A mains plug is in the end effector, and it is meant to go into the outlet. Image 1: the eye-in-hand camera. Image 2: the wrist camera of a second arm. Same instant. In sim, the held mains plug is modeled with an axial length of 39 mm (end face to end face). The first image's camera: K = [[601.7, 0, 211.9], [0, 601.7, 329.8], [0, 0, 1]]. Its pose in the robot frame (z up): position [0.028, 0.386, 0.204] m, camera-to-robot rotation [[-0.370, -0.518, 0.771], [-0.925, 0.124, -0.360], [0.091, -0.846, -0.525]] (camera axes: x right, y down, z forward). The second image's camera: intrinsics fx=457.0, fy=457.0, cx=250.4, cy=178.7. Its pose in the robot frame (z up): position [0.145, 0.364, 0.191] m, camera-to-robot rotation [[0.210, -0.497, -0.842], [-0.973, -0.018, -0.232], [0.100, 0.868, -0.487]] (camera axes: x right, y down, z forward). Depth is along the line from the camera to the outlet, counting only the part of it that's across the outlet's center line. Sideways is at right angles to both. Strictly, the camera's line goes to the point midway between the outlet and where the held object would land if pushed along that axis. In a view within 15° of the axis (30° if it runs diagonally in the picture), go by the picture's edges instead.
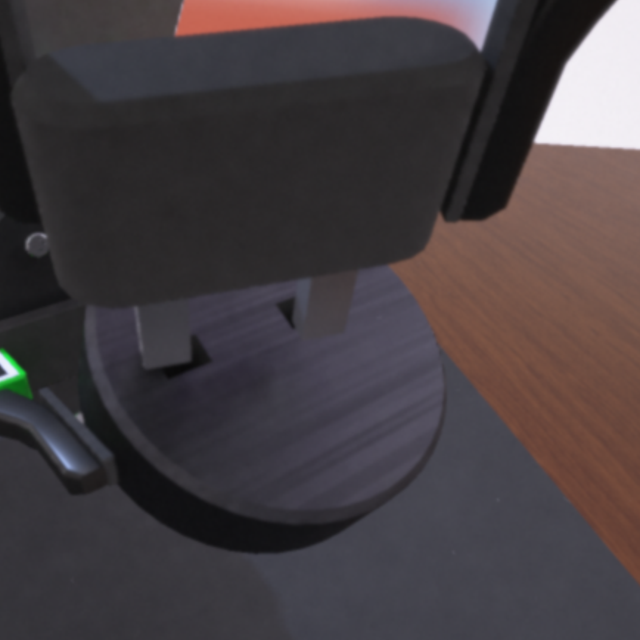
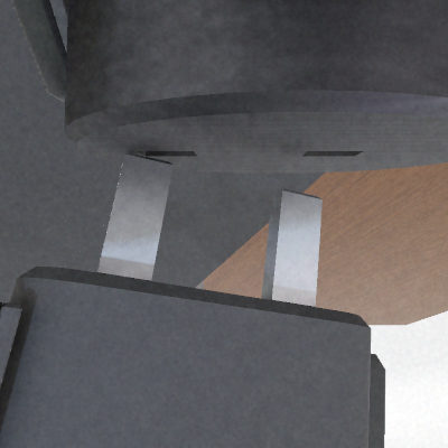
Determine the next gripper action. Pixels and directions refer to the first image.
Swing the mains plug's tail end 16.8 degrees right and 3.3 degrees toward the camera, pivoting on its leading end. Twist it 18.7 degrees counterclockwise, as seen from its tail end. Shift the mains plug 4.4 mm away from the camera. Then guide it straight in.

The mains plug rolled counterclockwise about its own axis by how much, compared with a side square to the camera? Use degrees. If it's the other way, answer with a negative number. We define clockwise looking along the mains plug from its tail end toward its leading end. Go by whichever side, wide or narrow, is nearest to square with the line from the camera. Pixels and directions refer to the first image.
17.9

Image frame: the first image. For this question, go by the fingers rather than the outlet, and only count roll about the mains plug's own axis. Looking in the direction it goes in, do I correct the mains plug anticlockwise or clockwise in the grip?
clockwise

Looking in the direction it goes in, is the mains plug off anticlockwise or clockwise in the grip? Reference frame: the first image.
anticlockwise
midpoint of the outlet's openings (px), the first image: x=245, y=331
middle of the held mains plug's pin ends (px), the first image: x=243, y=342
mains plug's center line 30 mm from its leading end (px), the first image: x=253, y=146
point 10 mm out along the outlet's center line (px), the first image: x=266, y=291
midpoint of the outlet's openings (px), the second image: x=250, y=154
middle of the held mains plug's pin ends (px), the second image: x=226, y=179
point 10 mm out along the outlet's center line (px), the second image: x=250, y=228
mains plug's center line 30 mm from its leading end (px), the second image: x=191, y=415
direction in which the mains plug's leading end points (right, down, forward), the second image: [0.12, -0.93, 0.34]
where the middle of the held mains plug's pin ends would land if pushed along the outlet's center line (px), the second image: x=226, y=156
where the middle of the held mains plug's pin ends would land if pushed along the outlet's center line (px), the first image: x=237, y=354

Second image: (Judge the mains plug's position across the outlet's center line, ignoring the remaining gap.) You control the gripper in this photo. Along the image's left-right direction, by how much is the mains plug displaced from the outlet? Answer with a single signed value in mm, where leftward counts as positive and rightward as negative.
+3.3 mm

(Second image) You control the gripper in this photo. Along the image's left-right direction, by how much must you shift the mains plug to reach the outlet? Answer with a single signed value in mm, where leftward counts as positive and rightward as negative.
-3.3 mm
